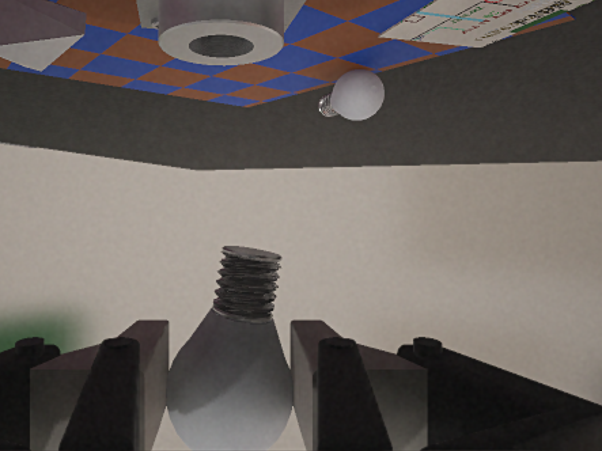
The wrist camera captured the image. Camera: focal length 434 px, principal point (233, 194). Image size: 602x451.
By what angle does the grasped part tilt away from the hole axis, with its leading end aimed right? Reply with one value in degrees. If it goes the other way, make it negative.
9
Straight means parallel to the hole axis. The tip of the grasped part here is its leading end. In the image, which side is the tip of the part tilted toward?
Right
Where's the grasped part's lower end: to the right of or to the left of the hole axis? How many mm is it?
right, 7.0 mm
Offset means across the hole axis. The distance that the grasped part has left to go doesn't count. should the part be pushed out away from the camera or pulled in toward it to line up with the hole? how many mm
pushed out away from the camera, 3.8 mm
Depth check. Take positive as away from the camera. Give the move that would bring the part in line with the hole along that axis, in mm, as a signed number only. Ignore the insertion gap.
+3.8
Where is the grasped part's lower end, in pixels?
(252, 251)
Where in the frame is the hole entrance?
(221, 47)
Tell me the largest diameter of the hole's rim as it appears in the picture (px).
65 px
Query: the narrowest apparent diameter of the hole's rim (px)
23 px
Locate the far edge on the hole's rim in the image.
(222, 57)
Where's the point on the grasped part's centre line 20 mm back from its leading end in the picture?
(237, 340)
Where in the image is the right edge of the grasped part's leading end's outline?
(282, 256)
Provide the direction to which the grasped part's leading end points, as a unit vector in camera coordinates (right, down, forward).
[0.16, -0.99, 0.01]
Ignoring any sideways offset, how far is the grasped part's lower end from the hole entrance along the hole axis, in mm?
46.6 mm
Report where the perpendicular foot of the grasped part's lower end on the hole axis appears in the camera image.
(221, 249)
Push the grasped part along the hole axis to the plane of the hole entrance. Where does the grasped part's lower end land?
(252, 41)
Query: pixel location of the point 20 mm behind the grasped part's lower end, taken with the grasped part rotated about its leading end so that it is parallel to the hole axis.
(252, 341)
